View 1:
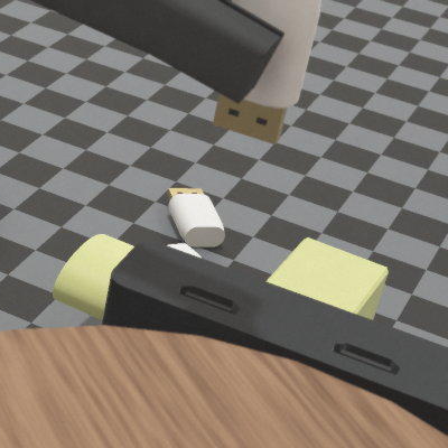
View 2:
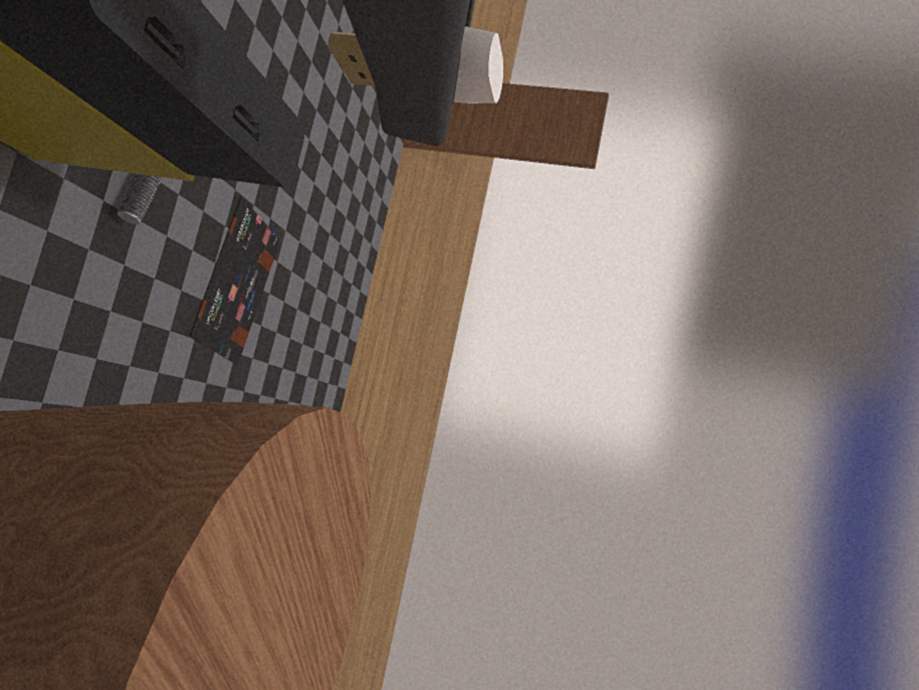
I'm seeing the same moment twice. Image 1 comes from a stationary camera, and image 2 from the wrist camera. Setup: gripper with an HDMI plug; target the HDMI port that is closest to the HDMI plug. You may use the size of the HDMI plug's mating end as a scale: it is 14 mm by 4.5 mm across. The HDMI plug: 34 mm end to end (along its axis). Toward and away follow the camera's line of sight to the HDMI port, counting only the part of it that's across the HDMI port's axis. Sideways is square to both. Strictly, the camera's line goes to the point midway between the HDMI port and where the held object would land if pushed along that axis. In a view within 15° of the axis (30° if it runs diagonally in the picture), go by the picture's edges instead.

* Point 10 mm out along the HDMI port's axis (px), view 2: (205, 44)
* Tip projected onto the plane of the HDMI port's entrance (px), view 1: (208, 298)
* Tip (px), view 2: (341, 55)
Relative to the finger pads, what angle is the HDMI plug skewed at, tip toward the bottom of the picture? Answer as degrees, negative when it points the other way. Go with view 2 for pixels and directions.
0
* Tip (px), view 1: (247, 131)
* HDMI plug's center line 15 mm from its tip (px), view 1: (262, 66)
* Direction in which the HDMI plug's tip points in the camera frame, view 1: [-0.09, 0.83, 0.55]
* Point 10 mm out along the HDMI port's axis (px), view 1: (217, 262)
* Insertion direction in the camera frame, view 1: [-0.09, 0.83, 0.55]
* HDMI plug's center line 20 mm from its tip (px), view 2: (430, 63)
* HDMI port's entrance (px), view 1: (209, 298)
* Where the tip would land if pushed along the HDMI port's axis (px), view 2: (166, 40)
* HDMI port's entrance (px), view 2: (167, 41)
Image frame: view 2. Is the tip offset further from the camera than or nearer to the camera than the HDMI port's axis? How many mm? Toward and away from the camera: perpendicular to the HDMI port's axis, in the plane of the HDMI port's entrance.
0 mm
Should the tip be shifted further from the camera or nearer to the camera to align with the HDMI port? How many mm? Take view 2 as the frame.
0 mm
